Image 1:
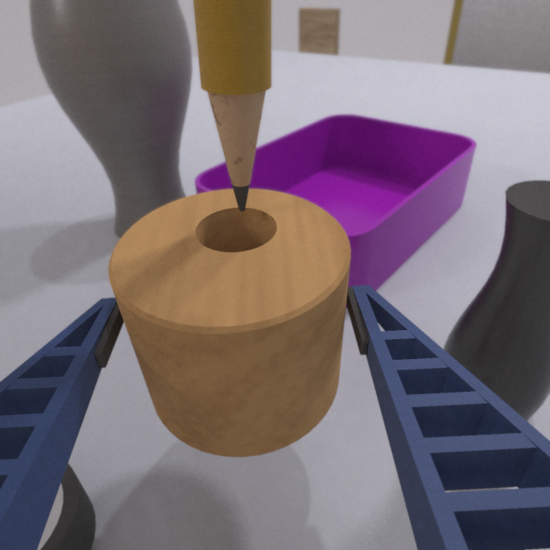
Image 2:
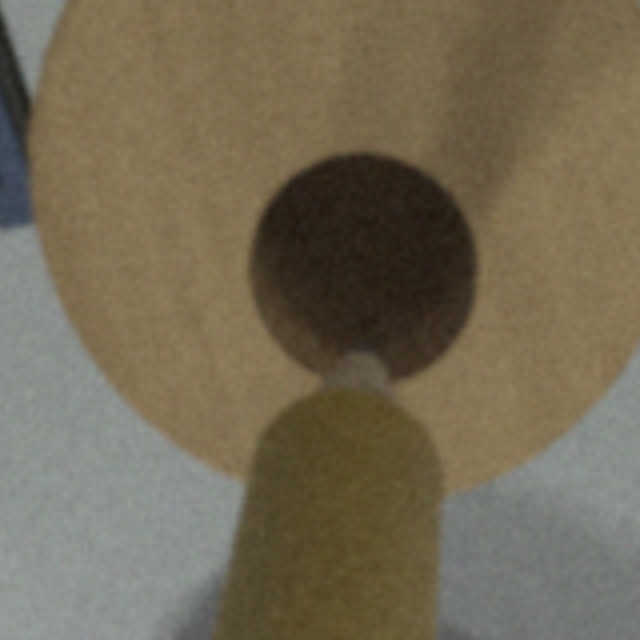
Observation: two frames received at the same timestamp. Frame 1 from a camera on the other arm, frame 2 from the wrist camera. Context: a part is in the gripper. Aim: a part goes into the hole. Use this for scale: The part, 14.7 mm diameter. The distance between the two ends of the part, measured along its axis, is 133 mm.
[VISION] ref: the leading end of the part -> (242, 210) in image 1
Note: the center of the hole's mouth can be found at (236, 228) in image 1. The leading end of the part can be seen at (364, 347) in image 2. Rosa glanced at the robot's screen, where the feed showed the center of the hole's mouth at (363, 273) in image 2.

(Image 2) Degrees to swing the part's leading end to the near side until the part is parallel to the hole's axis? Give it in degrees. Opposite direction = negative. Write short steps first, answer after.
Leading end at (364, 347)
30 mm back along its center line: (345, 488)
If it were straight, that would be at (355, 465)
The difference has a component of 24.0 px to the far side
At about 12.99 px/mm, that's 24.0 / 12.99 = 1.8 mm
Its back end leans asin(1.8 / 30) = 3° that way, so its leading end points to the near side
So: -3

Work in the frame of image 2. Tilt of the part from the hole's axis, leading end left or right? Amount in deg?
right, 1°

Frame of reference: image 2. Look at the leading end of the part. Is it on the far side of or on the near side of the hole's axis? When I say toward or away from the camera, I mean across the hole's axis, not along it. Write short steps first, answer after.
Image 2: leading end at (364, 347), hole at (363, 273)
Image 1: leading end at (242, 210), hole at (236, 228)
Let g be the gap along the axis, d the offset away from image 2's camera, and s the offset to the right in image 2
s ≈ 0.5 mm
In image 2 it looks 6.0 mm out along the axis: 0.25 g + 0.97 d - 0.01 s = 6.0
In image 1 it looks 4.3 mm out along the axis: 0.84 g + 0.49 d + 0.22 s = 4.3
Solving: g = 1.6 mm, d = 5.8 mm
So: far side
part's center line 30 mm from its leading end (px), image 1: (236, 80)
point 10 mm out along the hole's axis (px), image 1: (232, 190)
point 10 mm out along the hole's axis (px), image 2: (361, 305)
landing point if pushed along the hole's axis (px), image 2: (364, 341)
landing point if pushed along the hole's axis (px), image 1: (242, 215)
